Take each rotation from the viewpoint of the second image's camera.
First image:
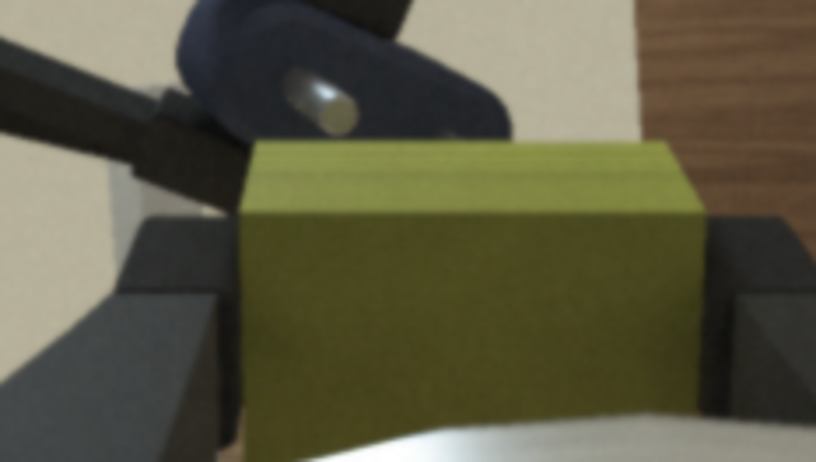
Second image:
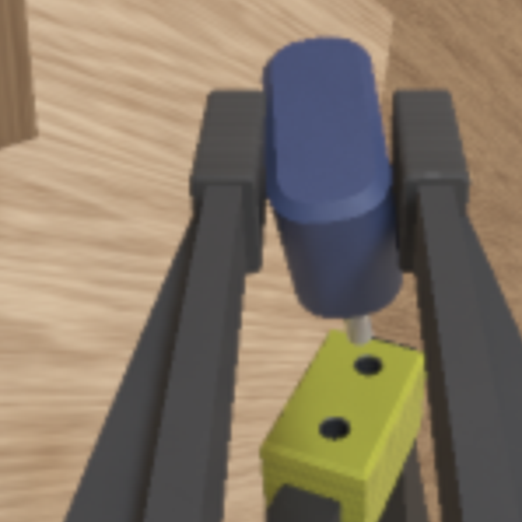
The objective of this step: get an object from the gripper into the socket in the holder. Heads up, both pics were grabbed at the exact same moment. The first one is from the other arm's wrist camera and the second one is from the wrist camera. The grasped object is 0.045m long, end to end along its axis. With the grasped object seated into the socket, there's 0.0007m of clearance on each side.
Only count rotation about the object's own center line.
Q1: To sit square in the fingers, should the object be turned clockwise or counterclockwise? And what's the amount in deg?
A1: 4.4° clockwise

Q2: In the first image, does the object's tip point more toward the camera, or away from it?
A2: toward
